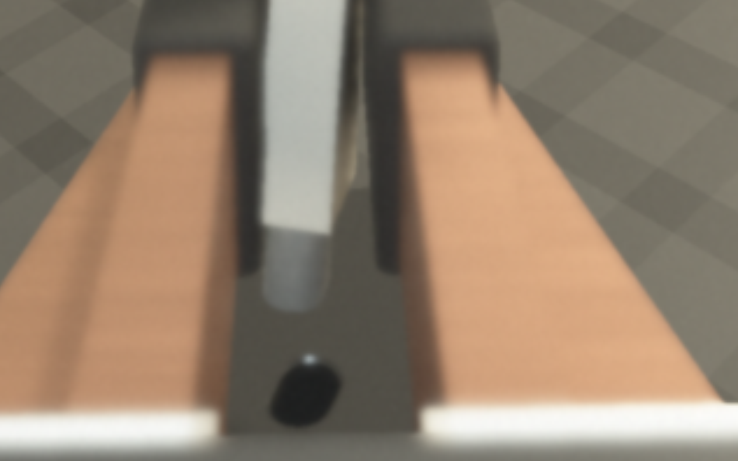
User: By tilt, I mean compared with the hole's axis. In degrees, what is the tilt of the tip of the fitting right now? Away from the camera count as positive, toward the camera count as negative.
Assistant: -14°
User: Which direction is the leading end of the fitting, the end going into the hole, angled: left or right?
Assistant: left
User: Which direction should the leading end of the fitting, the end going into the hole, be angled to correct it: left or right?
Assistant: right
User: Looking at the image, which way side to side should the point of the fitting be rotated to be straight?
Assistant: Right
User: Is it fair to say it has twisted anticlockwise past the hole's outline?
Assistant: Yes
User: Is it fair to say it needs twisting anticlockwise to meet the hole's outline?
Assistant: No
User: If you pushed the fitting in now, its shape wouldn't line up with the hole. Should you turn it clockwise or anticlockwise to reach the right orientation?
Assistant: Turn it clockwise.
